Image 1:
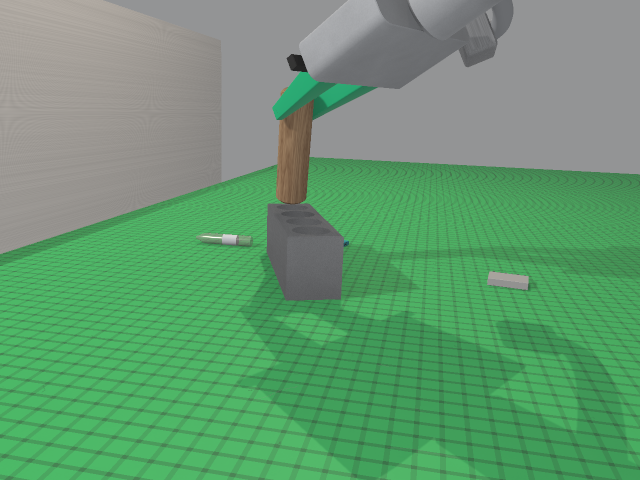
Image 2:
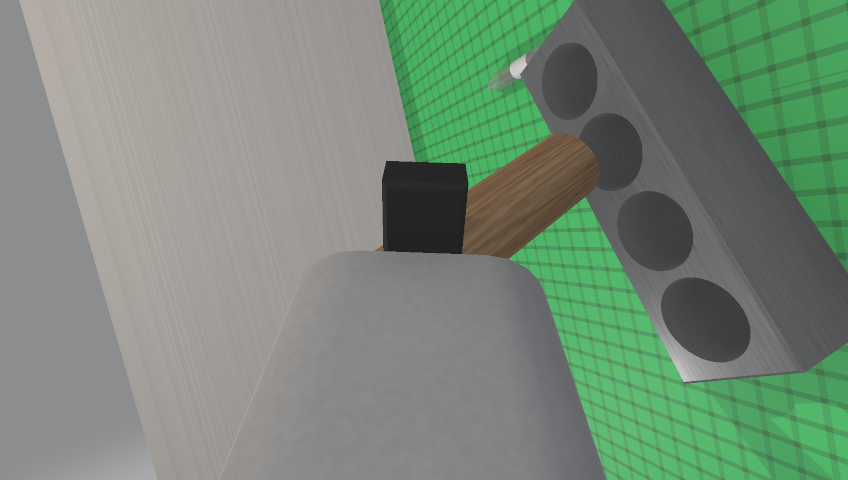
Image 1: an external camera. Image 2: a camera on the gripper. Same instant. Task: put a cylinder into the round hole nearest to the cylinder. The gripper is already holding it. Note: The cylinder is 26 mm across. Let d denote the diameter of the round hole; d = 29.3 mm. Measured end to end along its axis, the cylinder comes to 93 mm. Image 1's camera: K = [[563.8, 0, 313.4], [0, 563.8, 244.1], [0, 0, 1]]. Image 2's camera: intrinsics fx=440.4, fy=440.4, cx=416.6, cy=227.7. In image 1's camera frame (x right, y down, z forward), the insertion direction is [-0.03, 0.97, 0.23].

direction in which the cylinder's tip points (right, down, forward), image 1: [-0.08, 0.86, 0.51]
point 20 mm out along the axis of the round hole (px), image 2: (568, 162)
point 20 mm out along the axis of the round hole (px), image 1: (298, 190)
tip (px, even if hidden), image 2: (570, 164)
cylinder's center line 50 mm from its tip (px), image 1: (294, 142)
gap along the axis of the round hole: 13.2 mm

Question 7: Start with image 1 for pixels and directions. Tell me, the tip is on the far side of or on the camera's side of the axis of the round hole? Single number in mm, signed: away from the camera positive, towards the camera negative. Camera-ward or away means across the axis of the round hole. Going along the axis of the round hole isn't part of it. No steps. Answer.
+0.5

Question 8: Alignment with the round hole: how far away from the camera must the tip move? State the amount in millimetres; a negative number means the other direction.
-0.5
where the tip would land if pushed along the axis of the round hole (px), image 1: (290, 213)
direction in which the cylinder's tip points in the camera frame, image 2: [0.74, -0.49, 0.46]

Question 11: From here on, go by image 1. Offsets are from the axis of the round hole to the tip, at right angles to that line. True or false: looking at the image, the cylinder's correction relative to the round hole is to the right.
True
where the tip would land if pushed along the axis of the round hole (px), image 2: (595, 158)
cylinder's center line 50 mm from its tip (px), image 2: (480, 229)

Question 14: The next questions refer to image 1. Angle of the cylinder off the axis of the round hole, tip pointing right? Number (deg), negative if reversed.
-2

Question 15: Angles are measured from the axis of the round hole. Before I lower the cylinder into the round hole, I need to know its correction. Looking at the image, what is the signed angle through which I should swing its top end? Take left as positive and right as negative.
2°
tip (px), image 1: (291, 198)

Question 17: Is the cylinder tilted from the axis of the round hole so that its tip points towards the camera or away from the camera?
away

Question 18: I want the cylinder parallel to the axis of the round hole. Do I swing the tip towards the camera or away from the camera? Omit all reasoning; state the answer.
towards
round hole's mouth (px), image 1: (297, 214)
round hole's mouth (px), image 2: (607, 152)
